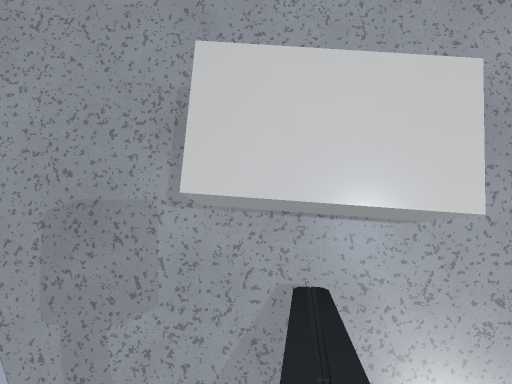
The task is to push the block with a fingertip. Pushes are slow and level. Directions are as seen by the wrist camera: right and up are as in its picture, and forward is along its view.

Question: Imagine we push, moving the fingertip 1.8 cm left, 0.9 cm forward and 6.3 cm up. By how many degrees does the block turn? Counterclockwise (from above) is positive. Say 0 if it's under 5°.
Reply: -30
